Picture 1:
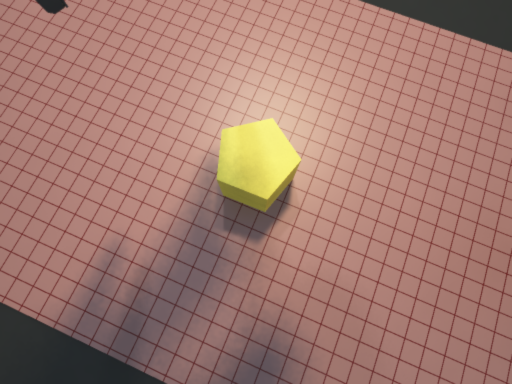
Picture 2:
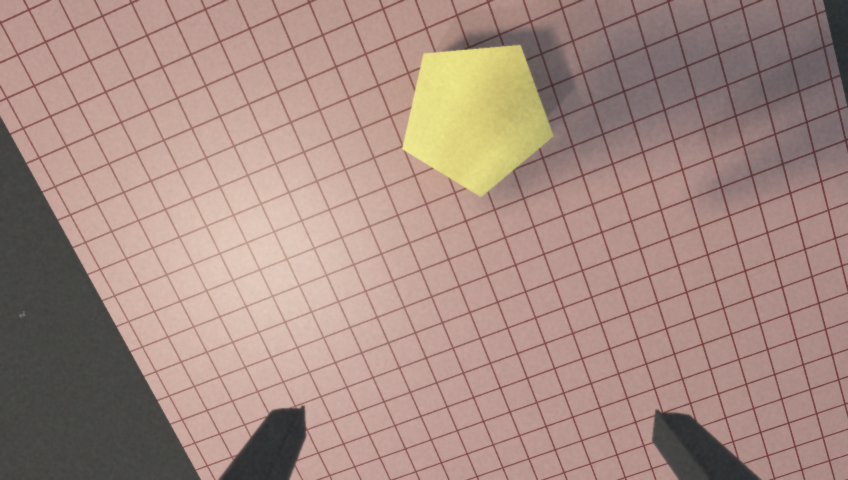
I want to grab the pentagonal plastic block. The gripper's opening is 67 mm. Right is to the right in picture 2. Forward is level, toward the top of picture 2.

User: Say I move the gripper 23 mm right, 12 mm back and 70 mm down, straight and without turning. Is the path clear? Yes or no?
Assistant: Yes
